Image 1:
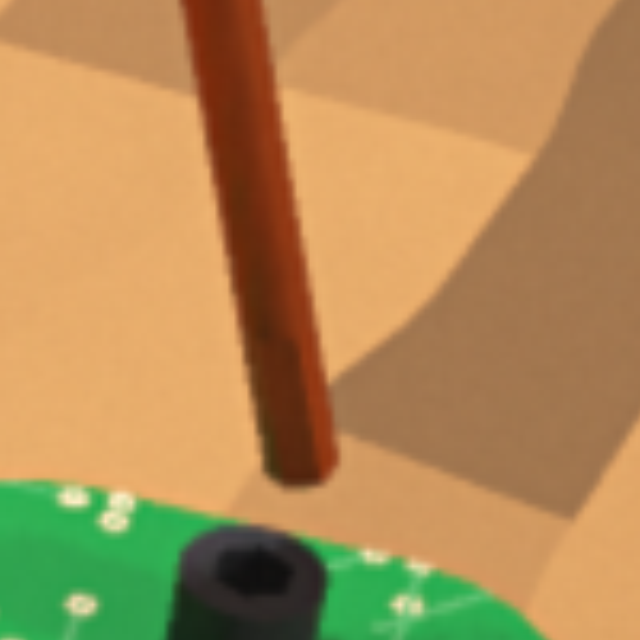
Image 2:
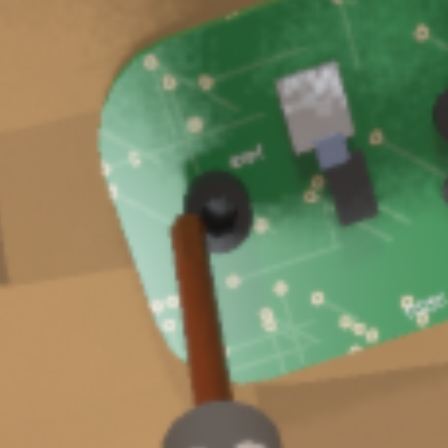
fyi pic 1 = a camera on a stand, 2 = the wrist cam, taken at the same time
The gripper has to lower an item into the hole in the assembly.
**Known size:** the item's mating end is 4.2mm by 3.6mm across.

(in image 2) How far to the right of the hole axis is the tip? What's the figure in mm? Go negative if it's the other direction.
-3.8
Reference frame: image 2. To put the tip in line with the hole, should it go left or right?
right
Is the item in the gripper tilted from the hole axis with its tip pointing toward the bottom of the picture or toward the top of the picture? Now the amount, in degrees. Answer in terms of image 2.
17 degrees up
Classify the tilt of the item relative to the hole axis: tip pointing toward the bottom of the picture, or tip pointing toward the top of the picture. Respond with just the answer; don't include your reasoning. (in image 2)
up
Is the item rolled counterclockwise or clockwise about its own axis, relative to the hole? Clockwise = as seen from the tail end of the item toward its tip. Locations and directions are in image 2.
clockwise
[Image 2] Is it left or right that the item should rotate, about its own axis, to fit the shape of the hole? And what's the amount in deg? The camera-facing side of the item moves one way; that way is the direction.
18 degrees left
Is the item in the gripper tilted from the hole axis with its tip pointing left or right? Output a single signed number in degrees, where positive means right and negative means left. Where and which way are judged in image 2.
-3
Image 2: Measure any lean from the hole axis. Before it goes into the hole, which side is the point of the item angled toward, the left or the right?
It's angled toward the left.
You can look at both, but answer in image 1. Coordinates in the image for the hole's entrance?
(253, 571)
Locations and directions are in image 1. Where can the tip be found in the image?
(303, 473)
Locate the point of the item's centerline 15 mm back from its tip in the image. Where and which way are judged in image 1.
(263, 244)
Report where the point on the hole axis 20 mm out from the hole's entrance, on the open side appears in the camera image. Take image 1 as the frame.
(306, 284)
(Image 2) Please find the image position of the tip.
(187, 227)
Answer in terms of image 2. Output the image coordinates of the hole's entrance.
(218, 218)
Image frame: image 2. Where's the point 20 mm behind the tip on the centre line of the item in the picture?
(202, 327)
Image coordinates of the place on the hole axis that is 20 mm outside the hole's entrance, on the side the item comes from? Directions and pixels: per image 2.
(224, 264)
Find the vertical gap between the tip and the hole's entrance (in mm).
4.7
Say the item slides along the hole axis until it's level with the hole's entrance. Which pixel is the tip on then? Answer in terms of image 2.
(186, 216)
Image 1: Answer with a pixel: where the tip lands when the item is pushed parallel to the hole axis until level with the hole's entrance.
(290, 538)
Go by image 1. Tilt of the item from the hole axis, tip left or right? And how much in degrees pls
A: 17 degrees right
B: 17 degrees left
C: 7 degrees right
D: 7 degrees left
A
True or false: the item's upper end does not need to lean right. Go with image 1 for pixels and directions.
false
